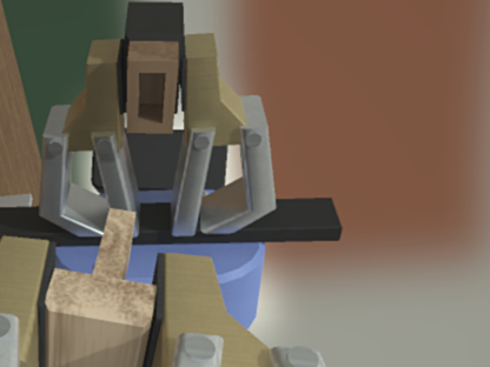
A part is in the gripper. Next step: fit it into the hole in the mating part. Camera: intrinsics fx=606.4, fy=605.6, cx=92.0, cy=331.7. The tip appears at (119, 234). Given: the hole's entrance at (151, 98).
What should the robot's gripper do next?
Swing the part's back end 5.3° to the right, pivoting on its tip. Turn it 5.0° anticlockwise, as seen from its back end. Shift the part 5.2 mm to the right and 1.8 mm further from the camera. Then push it straight in.
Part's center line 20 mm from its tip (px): (103, 305)
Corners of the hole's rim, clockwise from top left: (139, 72), (165, 73), (162, 123), (137, 122)
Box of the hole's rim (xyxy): [137, 72, 165, 123]
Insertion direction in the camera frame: [0.09, -0.75, 0.66]
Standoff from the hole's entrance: 59.7 mm
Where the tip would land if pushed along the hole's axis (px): (132, 91)
